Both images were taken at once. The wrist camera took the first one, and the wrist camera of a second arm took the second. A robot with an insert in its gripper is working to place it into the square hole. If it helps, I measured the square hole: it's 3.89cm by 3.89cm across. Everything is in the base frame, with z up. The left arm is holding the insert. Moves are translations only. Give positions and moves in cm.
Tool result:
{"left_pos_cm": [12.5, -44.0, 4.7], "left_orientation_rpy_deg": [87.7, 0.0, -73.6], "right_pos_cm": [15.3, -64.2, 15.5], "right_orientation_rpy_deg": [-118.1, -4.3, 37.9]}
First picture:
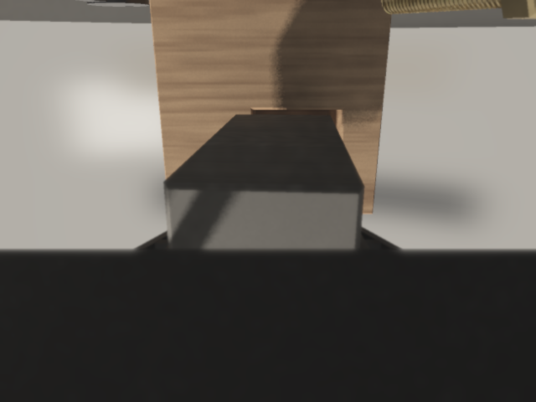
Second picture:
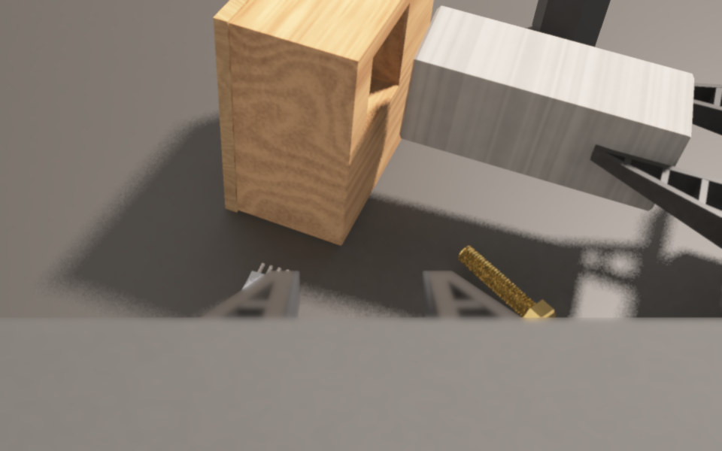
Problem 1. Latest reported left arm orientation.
[87.7, 0.0, -73.6]
